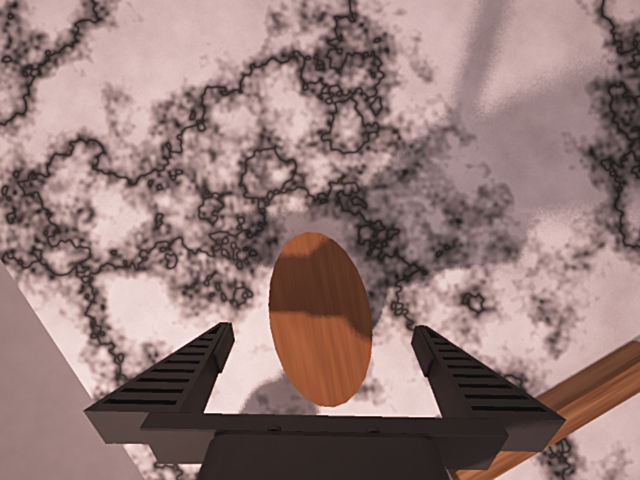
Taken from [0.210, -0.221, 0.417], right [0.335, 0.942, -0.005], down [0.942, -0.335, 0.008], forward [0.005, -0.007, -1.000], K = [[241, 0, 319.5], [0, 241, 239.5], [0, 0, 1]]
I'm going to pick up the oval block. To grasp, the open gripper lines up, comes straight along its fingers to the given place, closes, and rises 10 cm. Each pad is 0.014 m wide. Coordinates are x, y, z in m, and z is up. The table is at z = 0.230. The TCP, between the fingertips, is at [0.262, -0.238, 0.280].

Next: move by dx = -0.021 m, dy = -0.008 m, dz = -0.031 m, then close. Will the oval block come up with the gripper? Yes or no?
Yes
